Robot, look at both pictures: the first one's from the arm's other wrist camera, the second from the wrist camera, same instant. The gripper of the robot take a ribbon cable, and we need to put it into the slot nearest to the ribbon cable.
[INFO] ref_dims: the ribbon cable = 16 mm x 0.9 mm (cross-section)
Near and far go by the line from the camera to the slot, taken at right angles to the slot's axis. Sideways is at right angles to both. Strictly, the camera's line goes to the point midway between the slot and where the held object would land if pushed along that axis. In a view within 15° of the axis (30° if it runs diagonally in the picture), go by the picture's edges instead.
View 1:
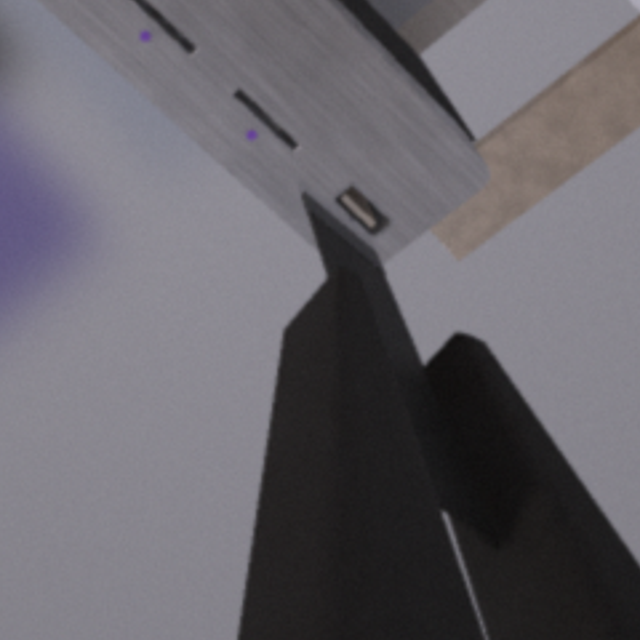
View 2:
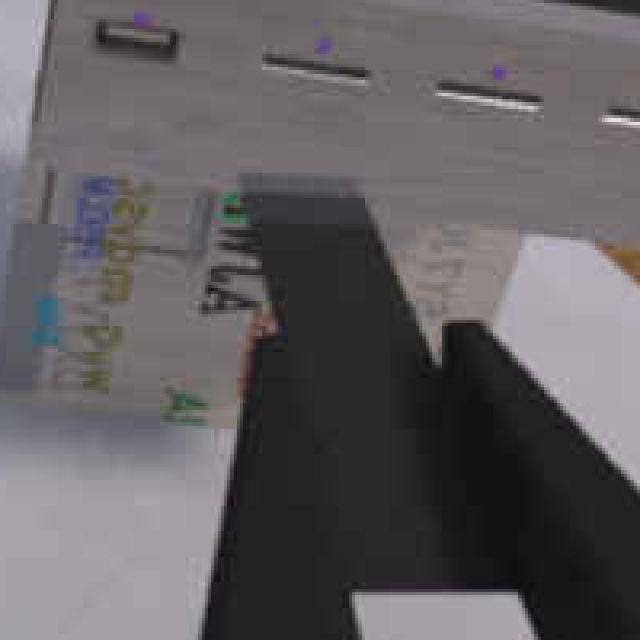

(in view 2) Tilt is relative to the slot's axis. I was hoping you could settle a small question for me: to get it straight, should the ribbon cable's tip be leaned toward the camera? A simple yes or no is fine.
No
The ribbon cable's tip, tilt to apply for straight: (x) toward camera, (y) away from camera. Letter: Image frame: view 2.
y
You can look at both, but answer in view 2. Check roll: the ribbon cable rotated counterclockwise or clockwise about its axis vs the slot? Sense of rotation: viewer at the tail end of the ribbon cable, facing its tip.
counterclockwise
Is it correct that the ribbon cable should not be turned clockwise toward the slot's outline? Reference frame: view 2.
No
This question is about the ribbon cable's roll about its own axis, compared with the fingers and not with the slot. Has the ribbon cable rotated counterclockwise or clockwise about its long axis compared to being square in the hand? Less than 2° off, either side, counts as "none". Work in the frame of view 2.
clockwise
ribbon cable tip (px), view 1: x=334, y=210
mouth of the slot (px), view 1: x=267, y=121
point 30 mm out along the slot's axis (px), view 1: x=288, y=216
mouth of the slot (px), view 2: x=316, y=69
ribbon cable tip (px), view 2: x=295, y=178
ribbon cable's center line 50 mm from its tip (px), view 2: x=422, y=534
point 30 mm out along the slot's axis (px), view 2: x=363, y=174
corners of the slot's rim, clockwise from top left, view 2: x=265, y=56, x=370, y=72, x=367, y=82, x=262, y=66
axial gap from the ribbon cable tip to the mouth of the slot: 2.57 cm
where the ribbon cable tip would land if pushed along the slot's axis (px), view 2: x=266, y=87
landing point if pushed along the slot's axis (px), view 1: x=309, y=130
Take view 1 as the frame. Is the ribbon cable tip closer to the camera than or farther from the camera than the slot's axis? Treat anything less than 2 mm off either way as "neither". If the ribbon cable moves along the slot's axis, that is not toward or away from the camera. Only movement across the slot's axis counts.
farther
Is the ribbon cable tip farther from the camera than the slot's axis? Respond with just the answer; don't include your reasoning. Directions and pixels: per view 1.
yes
